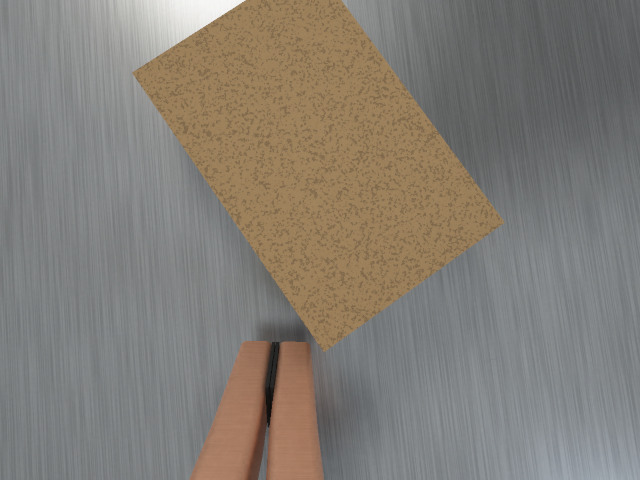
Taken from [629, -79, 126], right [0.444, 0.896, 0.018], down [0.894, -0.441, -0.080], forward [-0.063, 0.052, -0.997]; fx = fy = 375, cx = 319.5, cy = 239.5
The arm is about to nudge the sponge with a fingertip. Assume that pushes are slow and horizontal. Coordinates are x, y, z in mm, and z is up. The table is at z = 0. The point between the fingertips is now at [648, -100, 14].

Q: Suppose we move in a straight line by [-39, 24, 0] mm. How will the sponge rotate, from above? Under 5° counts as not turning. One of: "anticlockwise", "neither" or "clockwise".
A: anticlockwise

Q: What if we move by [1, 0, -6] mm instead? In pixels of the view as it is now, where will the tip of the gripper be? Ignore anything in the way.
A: [279, 360]

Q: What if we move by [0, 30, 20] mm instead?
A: [381, 324]

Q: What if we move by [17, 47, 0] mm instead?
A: [445, 342]

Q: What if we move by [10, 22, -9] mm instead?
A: [356, 352]

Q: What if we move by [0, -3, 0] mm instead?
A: [267, 364]
